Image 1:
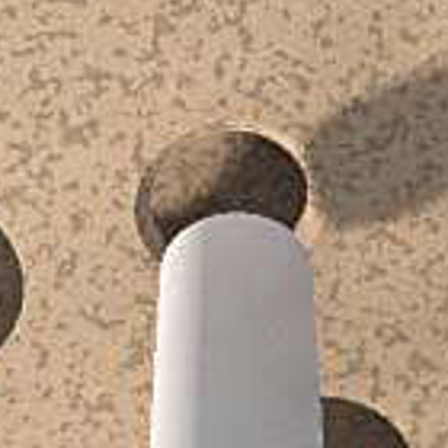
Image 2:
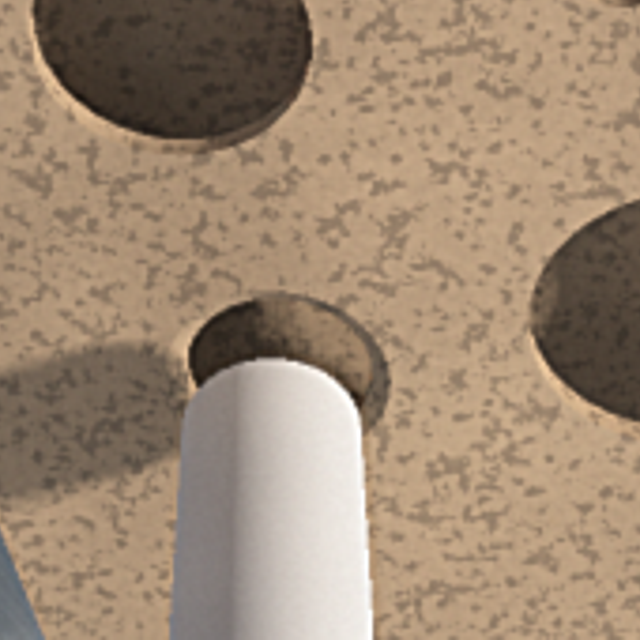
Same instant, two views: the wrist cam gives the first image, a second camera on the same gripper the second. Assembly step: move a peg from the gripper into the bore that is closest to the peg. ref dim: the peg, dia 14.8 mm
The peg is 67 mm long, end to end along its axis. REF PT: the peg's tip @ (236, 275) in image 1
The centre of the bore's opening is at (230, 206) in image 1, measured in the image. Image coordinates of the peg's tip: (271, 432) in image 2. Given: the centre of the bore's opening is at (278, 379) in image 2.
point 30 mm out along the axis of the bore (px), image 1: (256, 414)
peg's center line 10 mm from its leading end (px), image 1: (236, 350)
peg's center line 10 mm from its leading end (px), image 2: (271, 521)
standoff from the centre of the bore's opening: 8.2 mm
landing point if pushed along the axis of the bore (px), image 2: (278, 360)
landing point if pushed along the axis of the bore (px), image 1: (230, 224)
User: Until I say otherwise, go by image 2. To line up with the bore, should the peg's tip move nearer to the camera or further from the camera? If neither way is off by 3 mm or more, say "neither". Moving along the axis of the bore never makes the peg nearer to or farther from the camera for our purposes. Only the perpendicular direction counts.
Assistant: neither
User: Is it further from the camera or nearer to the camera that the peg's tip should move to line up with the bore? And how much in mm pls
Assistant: 2.1 mm further
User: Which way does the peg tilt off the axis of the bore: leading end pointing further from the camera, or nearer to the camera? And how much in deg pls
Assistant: 5 deg further
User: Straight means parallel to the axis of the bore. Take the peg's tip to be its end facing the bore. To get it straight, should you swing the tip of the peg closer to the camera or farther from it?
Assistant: closer
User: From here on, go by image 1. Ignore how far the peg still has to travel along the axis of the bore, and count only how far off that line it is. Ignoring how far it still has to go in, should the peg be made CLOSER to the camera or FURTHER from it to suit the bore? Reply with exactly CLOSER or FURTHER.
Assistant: CLOSER
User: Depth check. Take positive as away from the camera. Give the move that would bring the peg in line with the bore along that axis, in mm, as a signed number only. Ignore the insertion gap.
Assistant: -2.1
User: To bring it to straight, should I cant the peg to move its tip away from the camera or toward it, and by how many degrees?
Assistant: Tip away from the camera, 4°
